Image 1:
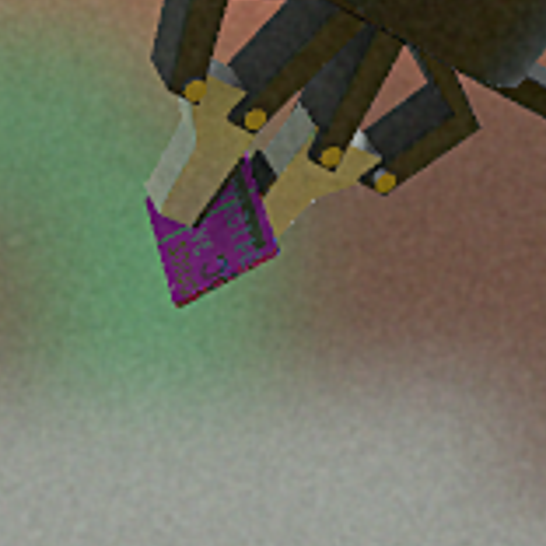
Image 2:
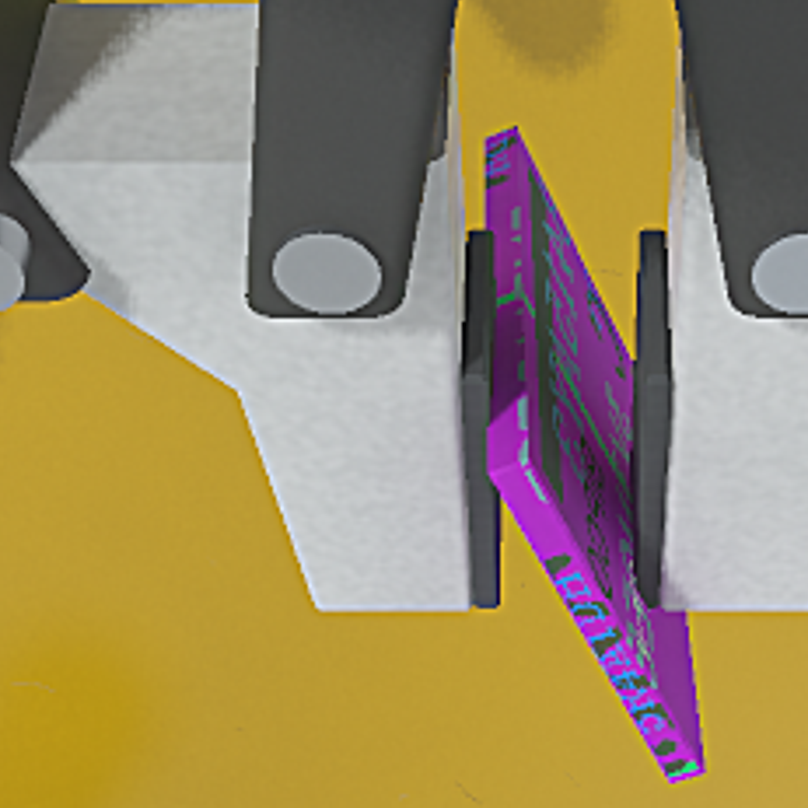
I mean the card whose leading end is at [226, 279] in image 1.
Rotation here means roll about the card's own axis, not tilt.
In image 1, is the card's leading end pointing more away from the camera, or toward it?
Toward

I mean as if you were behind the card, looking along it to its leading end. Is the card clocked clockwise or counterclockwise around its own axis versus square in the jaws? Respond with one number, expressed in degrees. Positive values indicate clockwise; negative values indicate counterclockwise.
-23
